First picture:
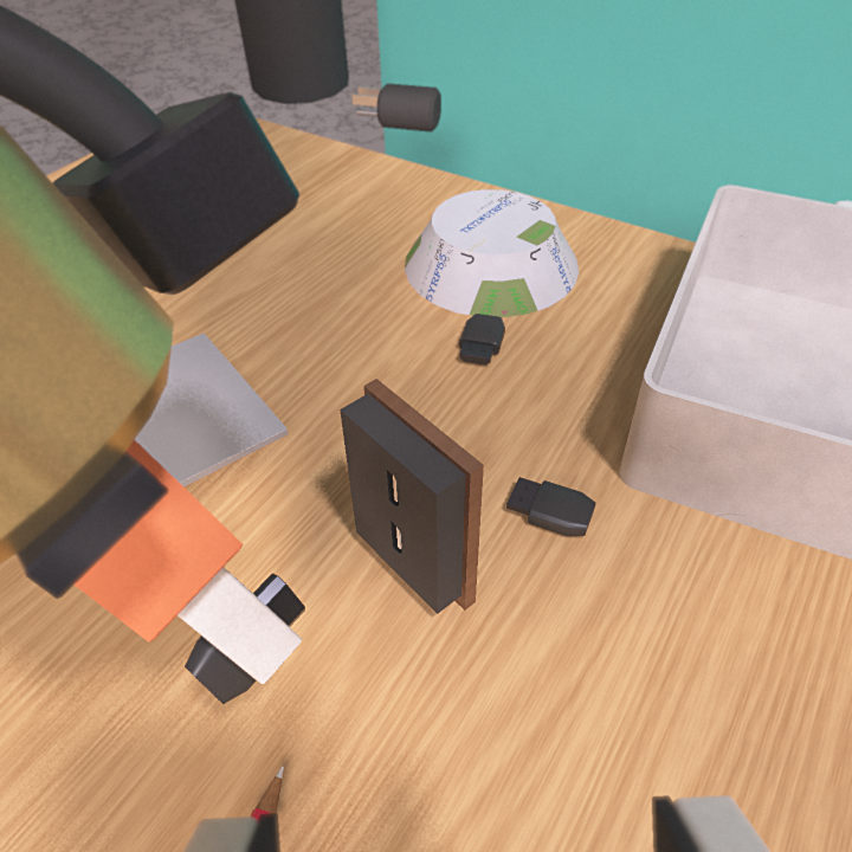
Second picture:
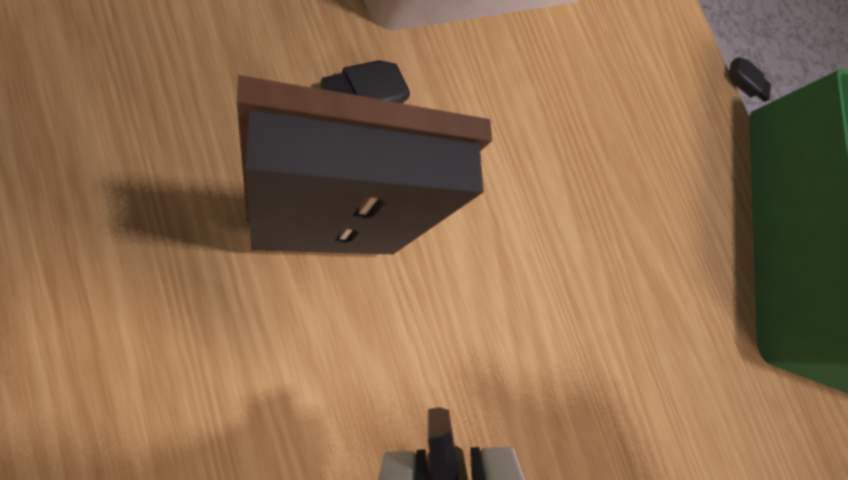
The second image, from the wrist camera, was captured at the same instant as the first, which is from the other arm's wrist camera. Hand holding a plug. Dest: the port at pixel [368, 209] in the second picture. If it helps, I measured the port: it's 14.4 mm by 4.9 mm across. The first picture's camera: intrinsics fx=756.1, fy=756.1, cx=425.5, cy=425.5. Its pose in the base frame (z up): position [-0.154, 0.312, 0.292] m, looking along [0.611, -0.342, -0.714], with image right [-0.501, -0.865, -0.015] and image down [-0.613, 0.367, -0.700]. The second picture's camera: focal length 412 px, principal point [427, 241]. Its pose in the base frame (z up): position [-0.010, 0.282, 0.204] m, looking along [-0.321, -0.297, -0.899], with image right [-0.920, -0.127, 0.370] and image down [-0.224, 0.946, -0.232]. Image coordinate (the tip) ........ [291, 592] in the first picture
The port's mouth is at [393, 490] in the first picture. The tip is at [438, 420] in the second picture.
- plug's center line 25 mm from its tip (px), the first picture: [218, 670]
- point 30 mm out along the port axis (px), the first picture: [308, 546]
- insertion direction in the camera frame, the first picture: [0.76, -0.47, 0.45]
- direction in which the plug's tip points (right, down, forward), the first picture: [0.63, -0.66, 0.42]
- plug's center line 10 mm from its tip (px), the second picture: [446, 472]
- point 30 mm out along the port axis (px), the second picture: [370, 354]
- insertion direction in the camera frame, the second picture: [-0.05, -0.97, 0.23]
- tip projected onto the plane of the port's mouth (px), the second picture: [428, 207]
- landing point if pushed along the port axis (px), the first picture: [419, 504]
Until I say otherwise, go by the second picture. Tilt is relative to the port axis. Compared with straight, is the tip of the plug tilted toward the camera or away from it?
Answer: The tip is tilted 11° toward the camera.
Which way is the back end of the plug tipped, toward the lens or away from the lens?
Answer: Away from the lens
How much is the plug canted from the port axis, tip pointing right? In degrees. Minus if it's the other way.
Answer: -6
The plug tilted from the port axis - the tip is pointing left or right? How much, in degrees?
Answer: left, 6 deg
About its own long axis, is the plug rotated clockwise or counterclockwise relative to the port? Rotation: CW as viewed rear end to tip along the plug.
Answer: counterclockwise
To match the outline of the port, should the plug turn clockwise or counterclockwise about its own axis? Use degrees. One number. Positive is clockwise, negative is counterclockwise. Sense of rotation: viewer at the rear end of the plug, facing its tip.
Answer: 23
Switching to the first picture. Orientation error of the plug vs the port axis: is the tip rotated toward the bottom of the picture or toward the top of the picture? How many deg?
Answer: up, 13 deg
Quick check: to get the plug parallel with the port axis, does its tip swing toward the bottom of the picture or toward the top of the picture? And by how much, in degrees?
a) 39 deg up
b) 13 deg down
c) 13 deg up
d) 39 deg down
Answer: b
